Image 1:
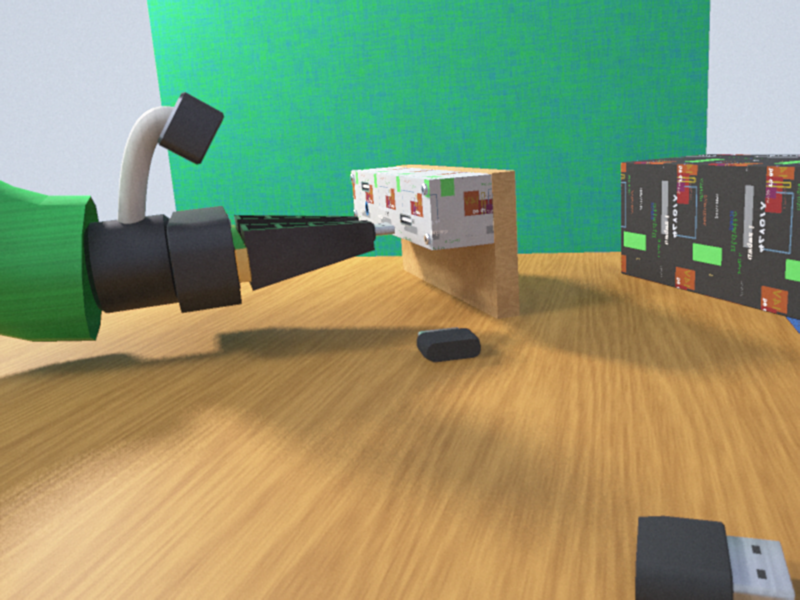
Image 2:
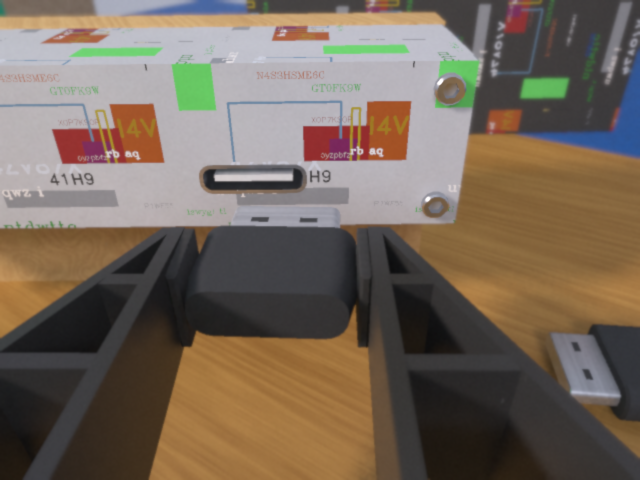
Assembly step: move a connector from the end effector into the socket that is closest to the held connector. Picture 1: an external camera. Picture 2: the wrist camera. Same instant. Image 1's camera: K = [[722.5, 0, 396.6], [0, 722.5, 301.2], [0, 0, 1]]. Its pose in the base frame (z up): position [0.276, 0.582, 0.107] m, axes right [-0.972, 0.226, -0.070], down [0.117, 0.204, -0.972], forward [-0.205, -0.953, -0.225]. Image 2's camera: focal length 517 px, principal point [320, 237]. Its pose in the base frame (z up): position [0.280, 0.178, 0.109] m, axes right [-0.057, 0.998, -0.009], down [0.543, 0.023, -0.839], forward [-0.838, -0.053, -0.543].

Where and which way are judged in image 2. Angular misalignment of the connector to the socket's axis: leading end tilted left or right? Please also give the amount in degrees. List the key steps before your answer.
Leading end at [287, 216]
30 mm back along its center line: [268, 309]
If it were straight, that would be at [279, 310]
The difference has a component of 11.1 px left
At about 6.15 px/mm, that's 11.1 / 6.15 = 1.8 mm
Its back end leans asin(1.8 / 30) = 3° that way, so its leading end points right
Final answer: Right, 3 degrees

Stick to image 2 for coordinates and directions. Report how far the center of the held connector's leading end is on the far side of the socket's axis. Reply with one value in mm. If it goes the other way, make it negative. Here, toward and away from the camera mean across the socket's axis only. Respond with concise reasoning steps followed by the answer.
Image 2: leading end at [287, 216], socket at [253, 179]
Image 1: leading end at [390, 228], socket at [405, 220]
Let g be the gap along the axis, d the offset away from image 2's camera, and s the offset to the right in image 2
s ≈ 8.7 mm
In image 2 it looks 5.9 mm out along the axis: 0.46 g + 0.89 d - 0.07 s = 5.9
In image 1 it looks 9.1 mm out along the axis: 0.96 g + 0.09 d - 0.27 s = 9.1
Solving: g = 11.8 mm, d = 1.2 mm
Final answer: 1.2
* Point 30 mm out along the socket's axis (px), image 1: [357, 225]
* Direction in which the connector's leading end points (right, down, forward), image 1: [0.97, -0.11, 0.21]
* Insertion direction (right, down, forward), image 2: [-0.01, -0.54, 0.84]
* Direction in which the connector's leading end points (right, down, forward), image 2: [0.05, -0.54, 0.84]
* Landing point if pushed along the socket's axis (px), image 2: [290, 190]
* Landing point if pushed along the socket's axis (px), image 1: [410, 226]
